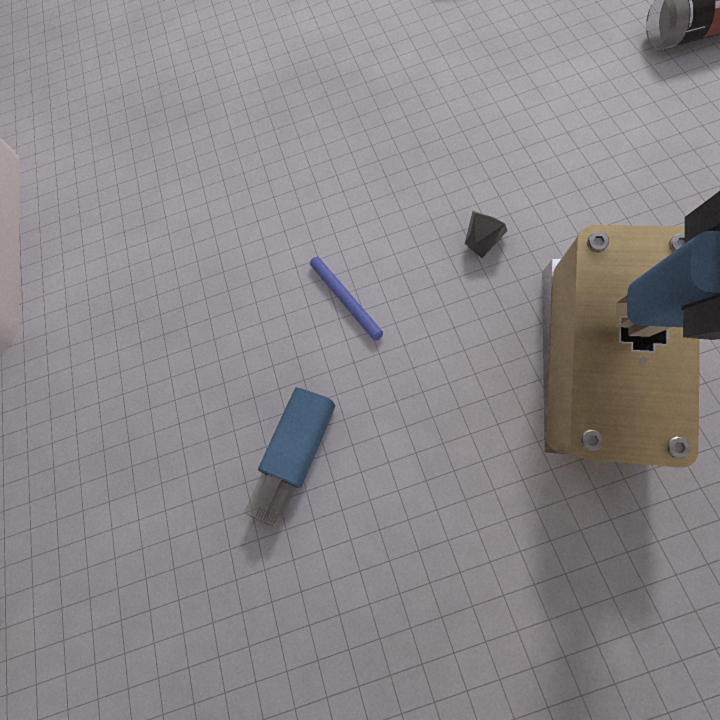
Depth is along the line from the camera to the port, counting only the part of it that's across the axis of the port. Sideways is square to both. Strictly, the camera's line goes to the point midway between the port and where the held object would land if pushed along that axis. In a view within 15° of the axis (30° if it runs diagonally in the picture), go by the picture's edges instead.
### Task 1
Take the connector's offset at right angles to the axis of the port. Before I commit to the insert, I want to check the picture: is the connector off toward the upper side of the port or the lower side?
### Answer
It's off toward the upper side in the picture.
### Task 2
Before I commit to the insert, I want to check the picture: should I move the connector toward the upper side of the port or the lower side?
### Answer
Move it toward the lower side in the picture.
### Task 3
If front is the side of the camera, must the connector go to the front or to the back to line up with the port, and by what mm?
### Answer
To the back, 3.3 mm.
